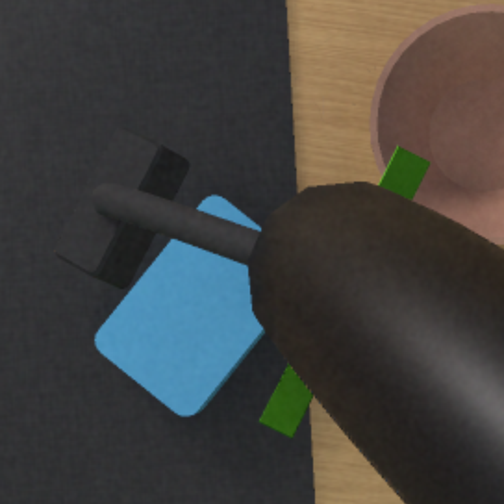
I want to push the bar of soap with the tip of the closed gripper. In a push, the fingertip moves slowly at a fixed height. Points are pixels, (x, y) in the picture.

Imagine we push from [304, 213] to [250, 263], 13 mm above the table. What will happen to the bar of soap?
It slides along with almost no turn.
